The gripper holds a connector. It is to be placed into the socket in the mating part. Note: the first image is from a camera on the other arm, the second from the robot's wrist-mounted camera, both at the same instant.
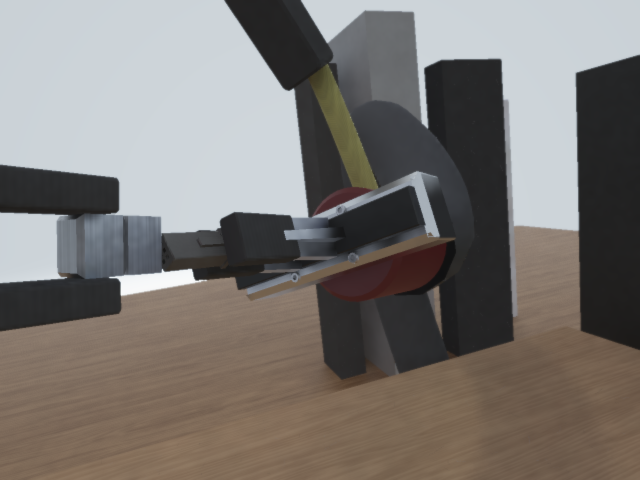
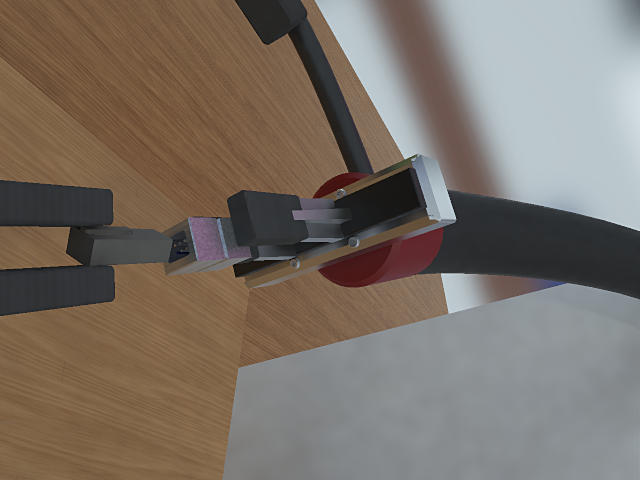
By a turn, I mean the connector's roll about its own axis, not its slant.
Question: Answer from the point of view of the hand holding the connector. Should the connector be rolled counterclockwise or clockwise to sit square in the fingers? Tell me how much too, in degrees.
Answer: Counterclockwise, 20 deg

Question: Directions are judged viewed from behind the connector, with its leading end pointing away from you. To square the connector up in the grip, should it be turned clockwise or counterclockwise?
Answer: Counterclockwise

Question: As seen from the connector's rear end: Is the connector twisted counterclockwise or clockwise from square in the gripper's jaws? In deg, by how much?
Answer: Clockwise, 20 deg

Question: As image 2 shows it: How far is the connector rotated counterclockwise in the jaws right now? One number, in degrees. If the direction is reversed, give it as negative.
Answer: -20
